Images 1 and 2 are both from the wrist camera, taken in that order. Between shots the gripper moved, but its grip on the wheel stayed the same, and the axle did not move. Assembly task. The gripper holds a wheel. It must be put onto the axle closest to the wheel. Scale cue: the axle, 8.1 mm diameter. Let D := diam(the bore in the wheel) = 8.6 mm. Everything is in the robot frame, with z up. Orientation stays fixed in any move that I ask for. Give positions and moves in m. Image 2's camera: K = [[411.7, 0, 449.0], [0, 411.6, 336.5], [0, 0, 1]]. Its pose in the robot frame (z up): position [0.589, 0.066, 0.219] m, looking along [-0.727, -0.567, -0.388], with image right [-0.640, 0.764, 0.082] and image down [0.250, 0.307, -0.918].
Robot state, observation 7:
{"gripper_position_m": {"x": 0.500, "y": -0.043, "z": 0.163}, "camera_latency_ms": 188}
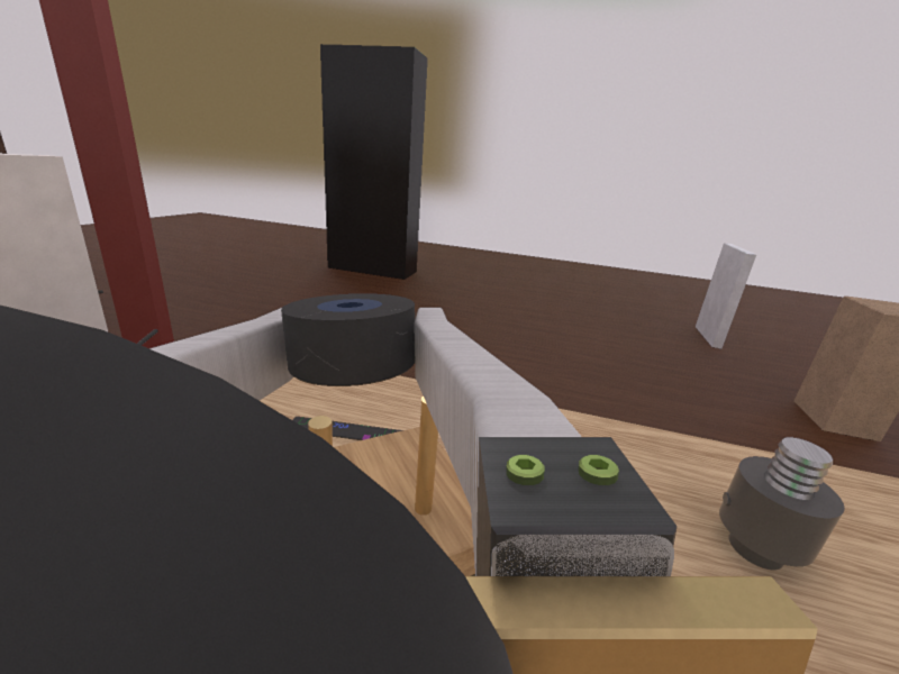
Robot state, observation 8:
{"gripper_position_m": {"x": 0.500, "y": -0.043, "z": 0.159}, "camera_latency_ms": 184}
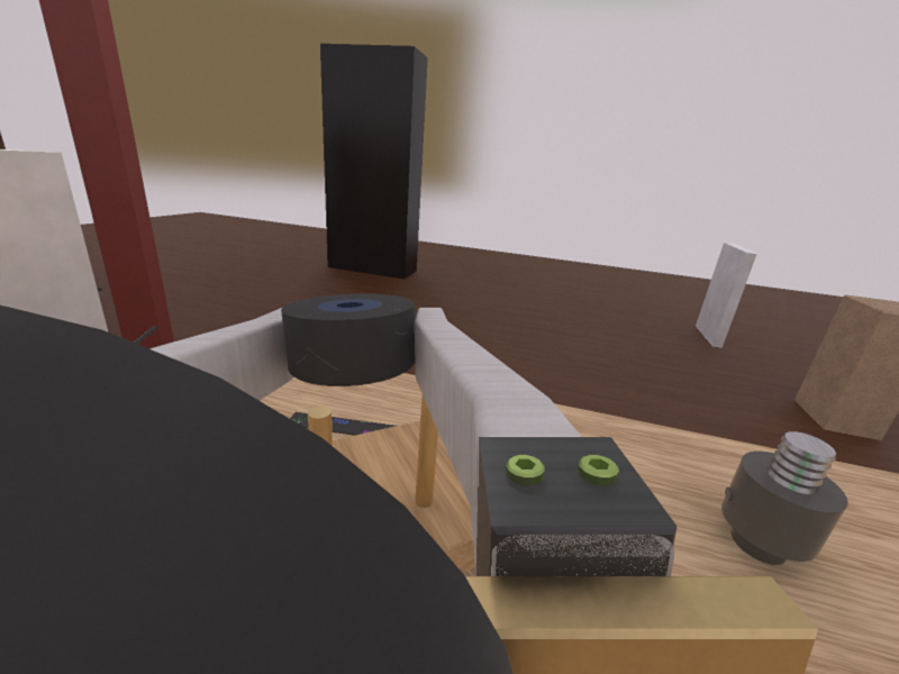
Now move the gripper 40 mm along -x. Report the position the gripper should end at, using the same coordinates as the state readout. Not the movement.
{"x": 0.460, "y": -0.043, "z": 0.159}
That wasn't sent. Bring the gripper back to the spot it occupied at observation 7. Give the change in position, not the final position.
{"x": 0.000, "y": 0.000, "z": 0.004}
